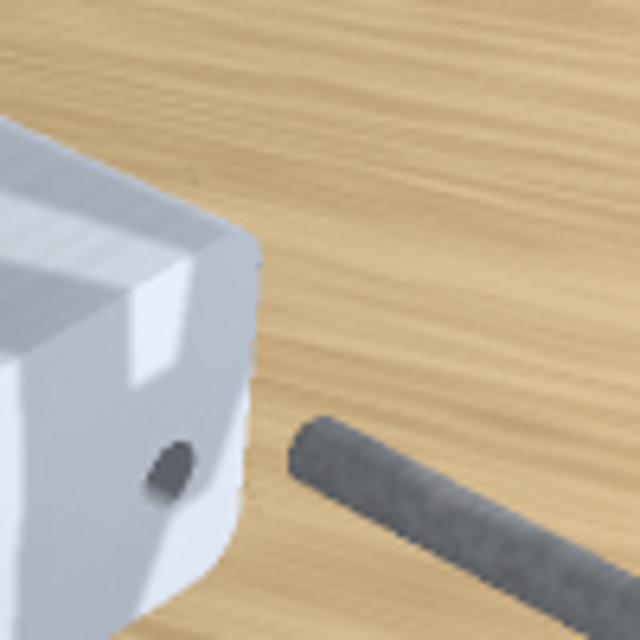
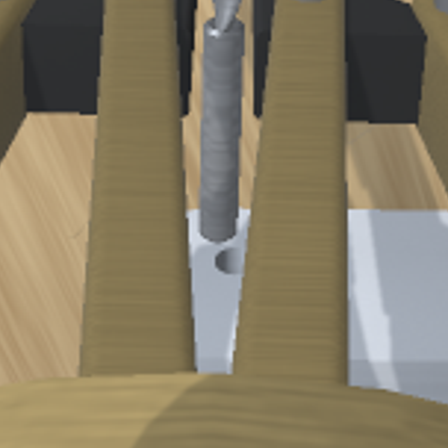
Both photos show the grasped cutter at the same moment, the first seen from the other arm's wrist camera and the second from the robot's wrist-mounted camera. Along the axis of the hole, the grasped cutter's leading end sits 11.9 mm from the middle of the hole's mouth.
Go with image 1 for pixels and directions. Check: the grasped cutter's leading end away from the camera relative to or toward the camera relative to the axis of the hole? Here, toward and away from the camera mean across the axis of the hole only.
toward
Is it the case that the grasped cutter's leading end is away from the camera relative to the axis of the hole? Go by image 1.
no
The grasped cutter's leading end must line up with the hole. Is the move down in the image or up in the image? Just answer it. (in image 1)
down
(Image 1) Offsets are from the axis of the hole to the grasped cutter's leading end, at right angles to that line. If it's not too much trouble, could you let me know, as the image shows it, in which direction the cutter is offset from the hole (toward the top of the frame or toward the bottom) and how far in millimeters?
Toward the top of the frame, 7.6 mm
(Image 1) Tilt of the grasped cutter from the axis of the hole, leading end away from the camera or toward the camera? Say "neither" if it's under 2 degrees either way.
neither
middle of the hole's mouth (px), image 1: x=168, y=476
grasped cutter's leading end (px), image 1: x=306, y=444
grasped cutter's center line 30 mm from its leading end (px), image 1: x=607, y=604
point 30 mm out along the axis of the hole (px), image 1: x=457, y=626
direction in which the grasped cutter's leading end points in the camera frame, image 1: [-0.66, -0.45, 0.61]
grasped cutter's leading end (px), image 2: x=218, y=232
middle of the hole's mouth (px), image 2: x=234, y=261
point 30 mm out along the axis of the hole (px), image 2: x=235, y=105
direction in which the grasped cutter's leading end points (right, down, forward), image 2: [-0.02, 0.92, 0.40]
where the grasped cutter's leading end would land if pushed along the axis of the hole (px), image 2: x=218, y=293
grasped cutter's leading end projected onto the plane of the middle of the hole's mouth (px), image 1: x=194, y=388
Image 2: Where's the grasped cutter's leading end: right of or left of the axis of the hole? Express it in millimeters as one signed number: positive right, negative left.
-2.7
